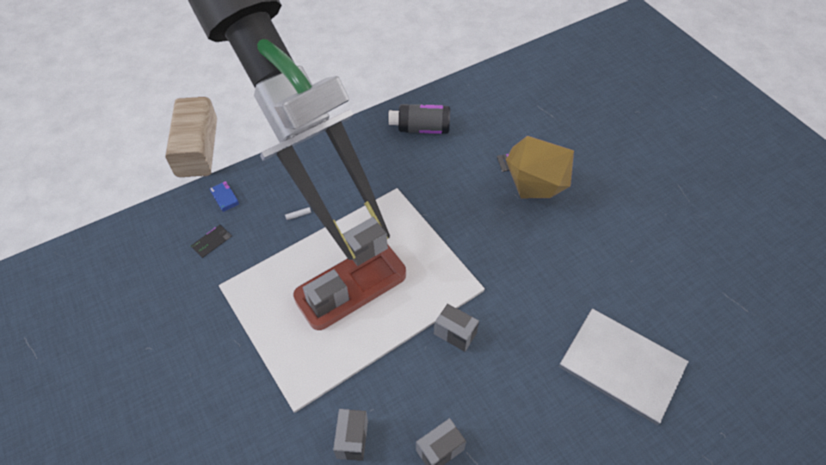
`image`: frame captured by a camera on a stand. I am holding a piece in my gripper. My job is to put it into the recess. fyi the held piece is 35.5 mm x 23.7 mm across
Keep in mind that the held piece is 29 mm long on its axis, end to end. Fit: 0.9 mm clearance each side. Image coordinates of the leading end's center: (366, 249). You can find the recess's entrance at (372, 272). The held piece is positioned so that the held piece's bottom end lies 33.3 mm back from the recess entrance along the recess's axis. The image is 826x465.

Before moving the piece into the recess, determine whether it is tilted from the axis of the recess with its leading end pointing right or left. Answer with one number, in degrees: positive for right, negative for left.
0.6
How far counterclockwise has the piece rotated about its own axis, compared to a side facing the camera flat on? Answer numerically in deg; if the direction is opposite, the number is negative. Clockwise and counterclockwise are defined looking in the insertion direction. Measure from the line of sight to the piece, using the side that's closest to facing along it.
25.8
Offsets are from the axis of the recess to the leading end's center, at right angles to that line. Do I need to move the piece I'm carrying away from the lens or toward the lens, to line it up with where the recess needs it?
I need to move it toward the lens.
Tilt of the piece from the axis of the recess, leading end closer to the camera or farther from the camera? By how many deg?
farther, 0.4°
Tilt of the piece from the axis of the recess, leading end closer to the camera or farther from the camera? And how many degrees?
farther, 0.4°
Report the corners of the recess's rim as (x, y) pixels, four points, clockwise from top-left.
(350, 272), (380, 254), (394, 271), (363, 290)
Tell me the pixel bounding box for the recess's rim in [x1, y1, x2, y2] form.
[350, 254, 394, 290]
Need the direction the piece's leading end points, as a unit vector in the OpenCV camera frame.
[0.01, 0.56, 0.83]
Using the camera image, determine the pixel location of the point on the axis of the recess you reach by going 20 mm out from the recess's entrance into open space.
(371, 261)
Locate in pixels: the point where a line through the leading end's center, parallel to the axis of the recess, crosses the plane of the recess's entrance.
(368, 266)
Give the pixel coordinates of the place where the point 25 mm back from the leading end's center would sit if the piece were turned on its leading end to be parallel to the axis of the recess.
(364, 235)
